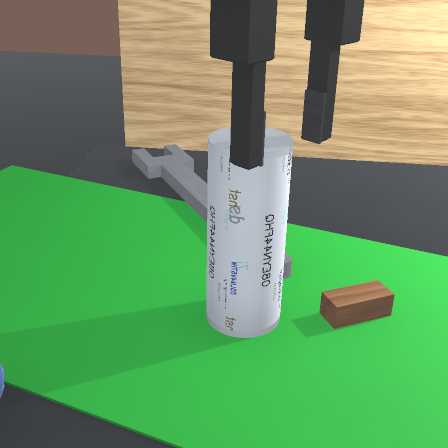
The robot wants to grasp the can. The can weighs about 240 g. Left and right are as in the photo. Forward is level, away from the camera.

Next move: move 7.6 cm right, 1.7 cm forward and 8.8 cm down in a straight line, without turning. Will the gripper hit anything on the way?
No
